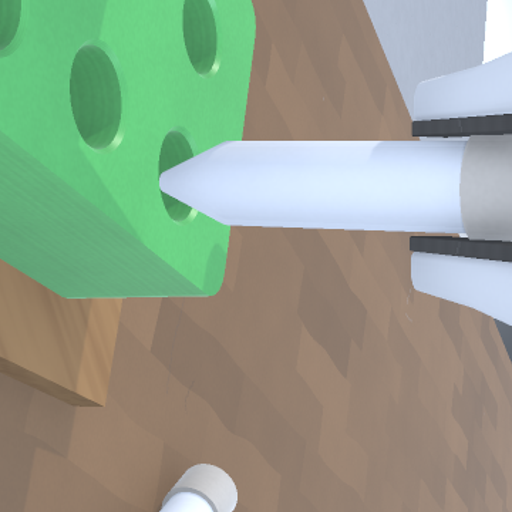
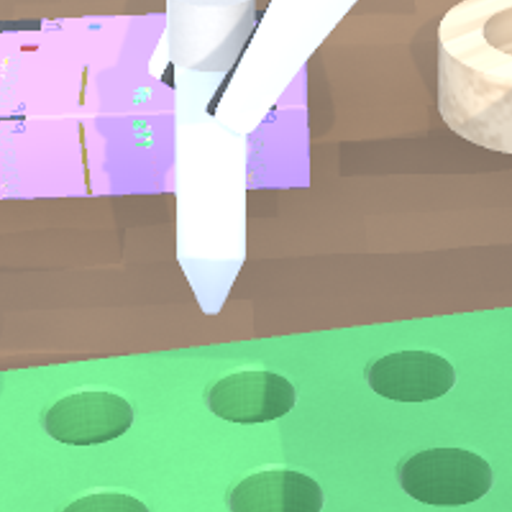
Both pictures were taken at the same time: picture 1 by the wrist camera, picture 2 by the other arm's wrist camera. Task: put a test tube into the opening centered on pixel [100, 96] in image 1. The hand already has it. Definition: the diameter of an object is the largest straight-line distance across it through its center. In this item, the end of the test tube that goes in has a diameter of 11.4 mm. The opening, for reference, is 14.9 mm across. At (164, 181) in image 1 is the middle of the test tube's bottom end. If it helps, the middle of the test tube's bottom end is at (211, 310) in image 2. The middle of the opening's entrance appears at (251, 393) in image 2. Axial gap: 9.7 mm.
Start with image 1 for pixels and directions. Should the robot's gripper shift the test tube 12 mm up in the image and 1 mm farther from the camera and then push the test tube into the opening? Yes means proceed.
No. Swing the test tube's back end 3 deg up in the image and 7 deg farther from the camera, pivoting on its tip. Then make that move, and guide it straight in.
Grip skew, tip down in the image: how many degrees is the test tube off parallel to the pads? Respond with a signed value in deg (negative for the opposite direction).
0
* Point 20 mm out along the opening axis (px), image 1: (230, 86)
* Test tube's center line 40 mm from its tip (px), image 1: (438, 186)
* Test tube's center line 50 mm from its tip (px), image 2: (210, 25)
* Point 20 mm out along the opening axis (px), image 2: (244, 294)
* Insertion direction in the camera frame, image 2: [0.03, 0.77, 0.64]
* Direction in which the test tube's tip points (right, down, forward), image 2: [-0.03, 0.84, 0.54]
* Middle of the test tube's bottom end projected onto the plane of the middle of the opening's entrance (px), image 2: (215, 356)
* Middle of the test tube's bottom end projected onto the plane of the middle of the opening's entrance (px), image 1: (102, 185)
